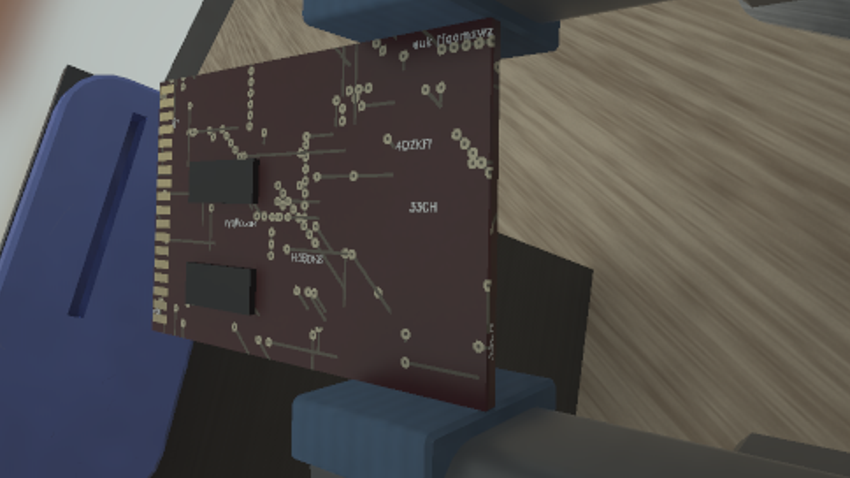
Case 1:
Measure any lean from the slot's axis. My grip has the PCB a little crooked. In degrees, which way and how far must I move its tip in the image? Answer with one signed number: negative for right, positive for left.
-15°
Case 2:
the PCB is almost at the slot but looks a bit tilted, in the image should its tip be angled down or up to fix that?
its tip should be angled down.
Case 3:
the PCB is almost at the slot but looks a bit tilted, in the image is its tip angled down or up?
its tip is angled up.
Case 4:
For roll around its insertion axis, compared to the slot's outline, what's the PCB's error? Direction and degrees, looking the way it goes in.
Counterclockwise 16°
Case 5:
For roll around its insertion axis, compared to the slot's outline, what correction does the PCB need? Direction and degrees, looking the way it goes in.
Clockwise 16°
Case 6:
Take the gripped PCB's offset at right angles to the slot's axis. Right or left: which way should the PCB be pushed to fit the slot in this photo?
It should be pushed to the left.
